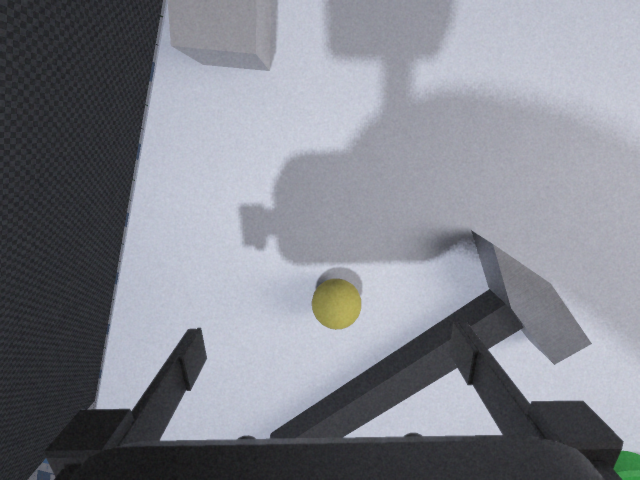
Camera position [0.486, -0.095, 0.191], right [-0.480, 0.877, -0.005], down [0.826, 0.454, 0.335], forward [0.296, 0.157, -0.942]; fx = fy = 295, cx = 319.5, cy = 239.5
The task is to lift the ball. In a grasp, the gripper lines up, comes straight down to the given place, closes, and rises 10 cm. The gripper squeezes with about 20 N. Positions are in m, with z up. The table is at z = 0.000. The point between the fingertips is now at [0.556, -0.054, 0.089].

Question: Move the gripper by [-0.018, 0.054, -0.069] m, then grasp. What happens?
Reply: A finger hits the ball on the way in.

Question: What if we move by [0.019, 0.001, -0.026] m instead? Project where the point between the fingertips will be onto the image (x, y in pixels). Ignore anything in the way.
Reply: [309, 335]
